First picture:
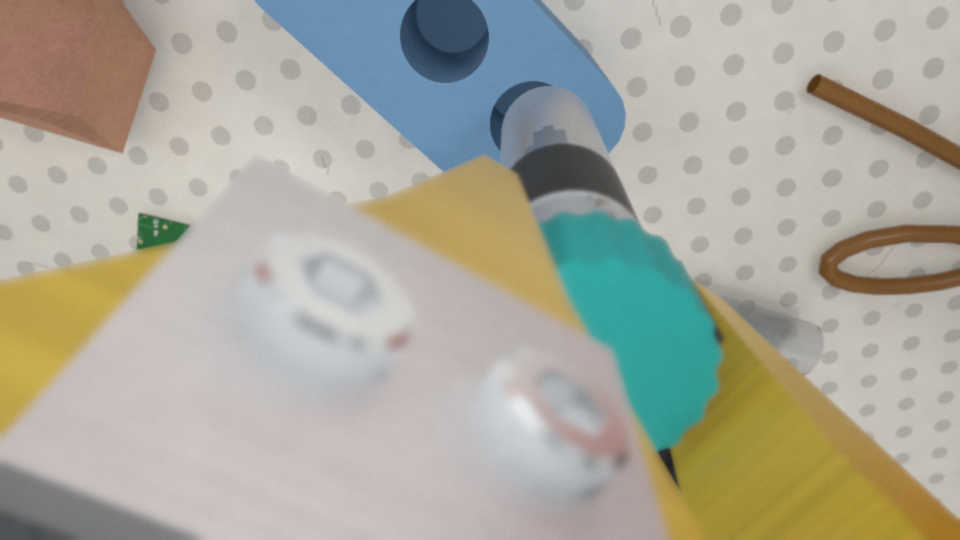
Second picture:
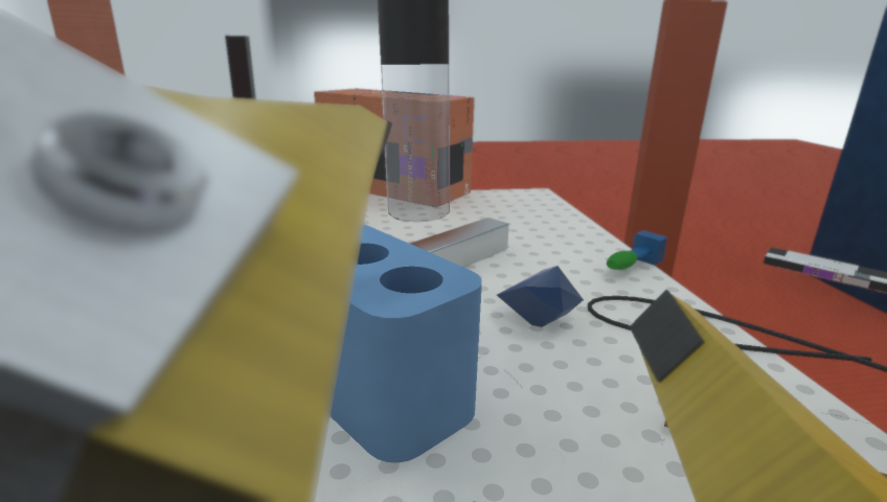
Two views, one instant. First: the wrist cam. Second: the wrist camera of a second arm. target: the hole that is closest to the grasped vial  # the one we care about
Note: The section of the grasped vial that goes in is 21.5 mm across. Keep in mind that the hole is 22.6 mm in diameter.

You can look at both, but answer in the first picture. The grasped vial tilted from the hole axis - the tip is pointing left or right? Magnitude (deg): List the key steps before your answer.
Tip at (547, 131)
50 mm back along its center line: (561, 208)
If it were straight, that would be at (570, 215)
The difference has a component of 7.3 px left
At about 5.97 px/mm, that's 7.3 / 5.97 = 1.2 mm
Its back end leans asin(1.2 / 50) = 1° that way, so its tip points right
Answer: right, 1 deg

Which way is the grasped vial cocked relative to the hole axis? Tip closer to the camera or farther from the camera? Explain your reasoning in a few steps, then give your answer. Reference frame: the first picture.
If it were straight, the grasped vial would be seen about 17° from end-on
It's seen about 15° from end-on
Its back end leans 17 - 15 = 2° closer to the camera, so its tip points farther from the camera
Answer: farther

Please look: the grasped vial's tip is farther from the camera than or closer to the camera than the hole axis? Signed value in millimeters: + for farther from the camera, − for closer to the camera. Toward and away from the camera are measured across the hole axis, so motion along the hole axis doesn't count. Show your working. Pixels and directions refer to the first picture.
The first picture: tip at (547, 131), hole at (531, 123)
The second picture: tip at (419, 213), hole at (411, 279)
Let g be the gap along the axis, d the offset away from the first picture's camera, and s the offset to the right in the first picture
s ≈ 3.3 mm
In the first picture it looks 2.6 mm out along the axis: 0.27 g + 0.96 d - 0.03 s = 2.6
In the second picture it looks 22.5 mm out along the axis: 0.91 g - 0.42 d + 0.06 s = 22.5
Solving: g = 22.8 mm, d = -3.6 mm
Answer: -3.6
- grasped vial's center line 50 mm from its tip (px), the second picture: (414, 60)
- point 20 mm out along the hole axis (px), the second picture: (411, 225)
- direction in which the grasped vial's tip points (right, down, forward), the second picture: [0.01, 0.94, 0.35]
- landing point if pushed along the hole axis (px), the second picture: (418, 274)
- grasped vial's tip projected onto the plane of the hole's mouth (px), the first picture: (540, 107)

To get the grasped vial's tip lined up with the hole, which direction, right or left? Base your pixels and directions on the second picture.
left
